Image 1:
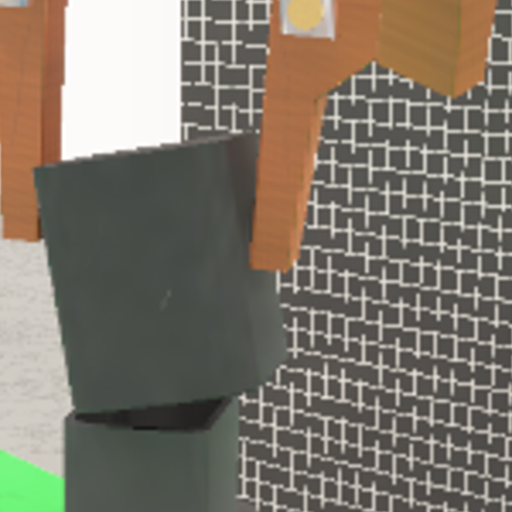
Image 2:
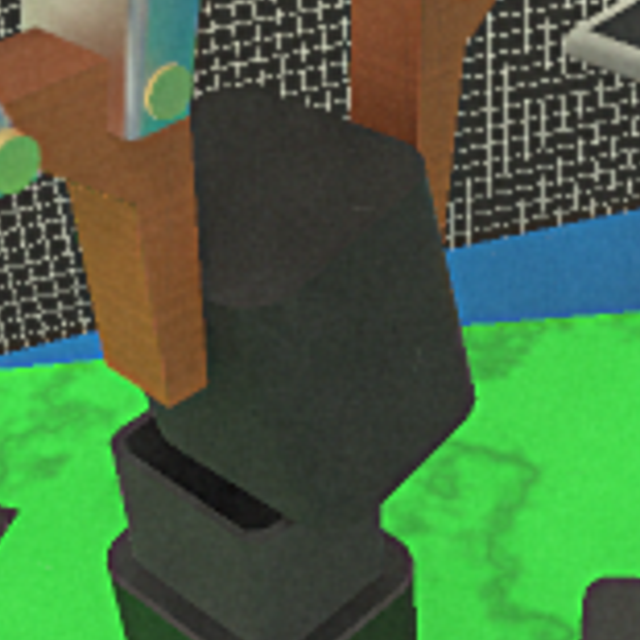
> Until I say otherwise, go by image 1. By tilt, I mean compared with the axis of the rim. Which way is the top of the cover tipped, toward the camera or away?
away
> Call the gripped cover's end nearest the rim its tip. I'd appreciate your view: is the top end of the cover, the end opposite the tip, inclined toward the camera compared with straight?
No
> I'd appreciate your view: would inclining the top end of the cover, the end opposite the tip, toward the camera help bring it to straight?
Yes
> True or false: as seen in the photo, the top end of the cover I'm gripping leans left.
True
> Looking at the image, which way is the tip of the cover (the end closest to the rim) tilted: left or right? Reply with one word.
right
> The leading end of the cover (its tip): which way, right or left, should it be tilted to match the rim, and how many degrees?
Left, 9°
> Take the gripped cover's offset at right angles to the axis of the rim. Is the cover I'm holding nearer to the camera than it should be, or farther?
It's nearer than it should be.
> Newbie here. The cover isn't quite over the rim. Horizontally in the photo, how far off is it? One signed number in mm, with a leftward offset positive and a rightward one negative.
-4.3 mm
